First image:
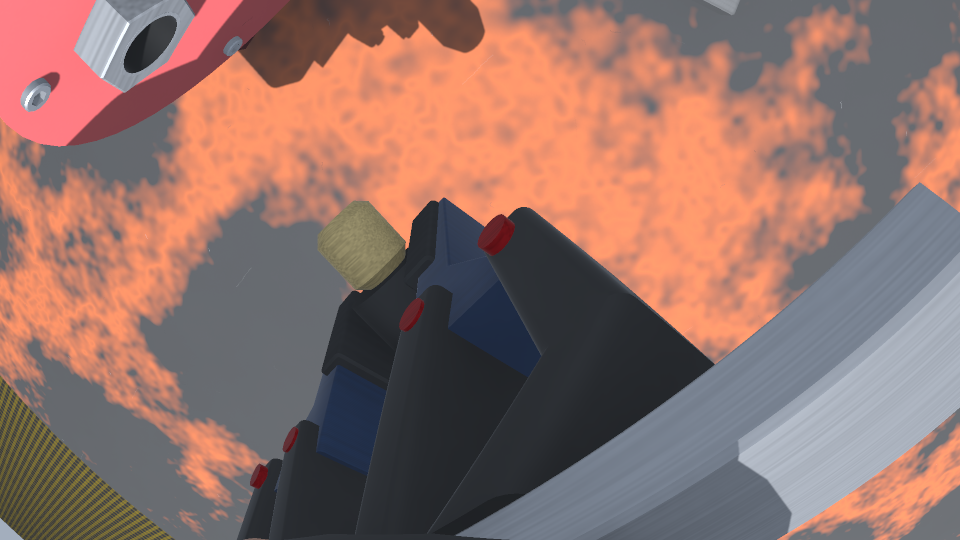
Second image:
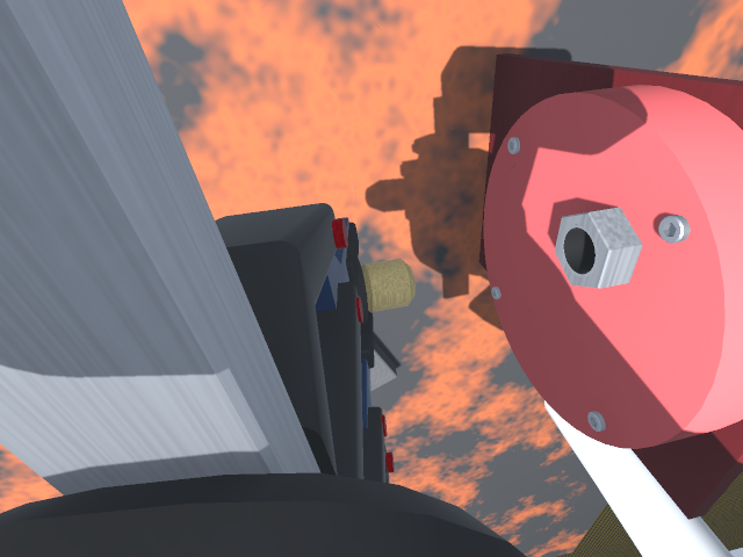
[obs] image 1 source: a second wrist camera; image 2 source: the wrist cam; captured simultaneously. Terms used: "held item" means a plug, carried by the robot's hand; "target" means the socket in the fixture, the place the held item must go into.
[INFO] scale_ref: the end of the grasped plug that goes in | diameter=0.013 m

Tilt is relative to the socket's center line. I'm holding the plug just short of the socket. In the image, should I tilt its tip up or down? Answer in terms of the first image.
Down
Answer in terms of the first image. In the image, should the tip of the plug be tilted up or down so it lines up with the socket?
down
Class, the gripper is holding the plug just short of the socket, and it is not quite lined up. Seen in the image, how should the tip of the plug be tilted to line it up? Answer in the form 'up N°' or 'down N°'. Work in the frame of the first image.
down 5.4°
